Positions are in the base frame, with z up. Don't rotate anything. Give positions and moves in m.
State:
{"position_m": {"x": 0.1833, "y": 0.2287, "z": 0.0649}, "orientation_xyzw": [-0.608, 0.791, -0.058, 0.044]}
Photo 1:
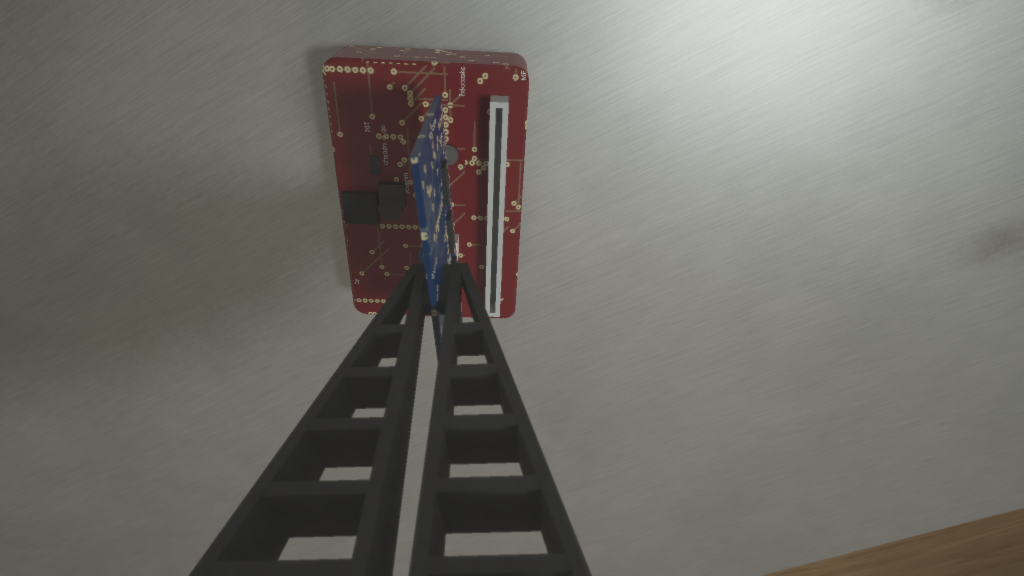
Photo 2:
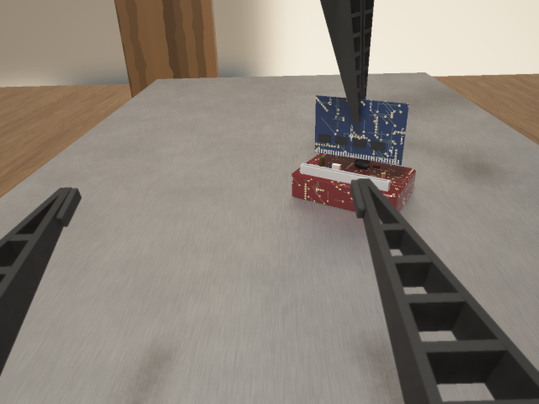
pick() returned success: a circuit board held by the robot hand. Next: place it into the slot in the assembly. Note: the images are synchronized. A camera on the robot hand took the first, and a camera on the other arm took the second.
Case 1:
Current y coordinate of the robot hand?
0.2287 m
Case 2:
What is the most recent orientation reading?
[-0.608, 0.791, -0.058, 0.044]
